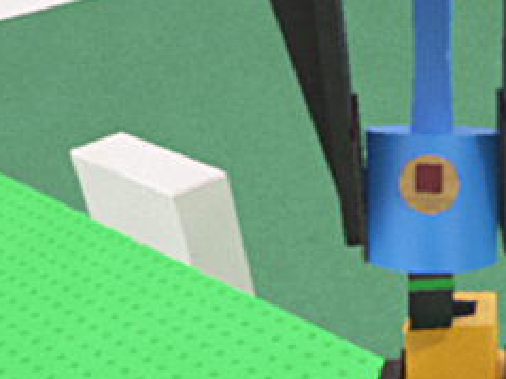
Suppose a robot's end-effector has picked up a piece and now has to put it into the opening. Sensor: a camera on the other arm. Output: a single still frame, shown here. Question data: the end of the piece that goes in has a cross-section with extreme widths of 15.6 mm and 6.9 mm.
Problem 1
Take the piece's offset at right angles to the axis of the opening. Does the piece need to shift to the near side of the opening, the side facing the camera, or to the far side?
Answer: far
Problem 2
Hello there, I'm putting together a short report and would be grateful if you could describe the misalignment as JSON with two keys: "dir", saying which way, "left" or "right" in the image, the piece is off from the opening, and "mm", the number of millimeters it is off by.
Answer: {"dir": "left", "mm": 3.6}
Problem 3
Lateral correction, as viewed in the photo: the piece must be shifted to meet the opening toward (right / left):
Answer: Right
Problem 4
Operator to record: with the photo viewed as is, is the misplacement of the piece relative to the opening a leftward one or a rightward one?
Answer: Leftward
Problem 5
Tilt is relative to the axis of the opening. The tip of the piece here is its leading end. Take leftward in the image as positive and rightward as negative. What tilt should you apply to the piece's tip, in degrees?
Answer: -3°
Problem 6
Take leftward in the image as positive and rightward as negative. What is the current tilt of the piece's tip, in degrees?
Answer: 3°
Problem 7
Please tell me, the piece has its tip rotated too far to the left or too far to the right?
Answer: Too far to the left.
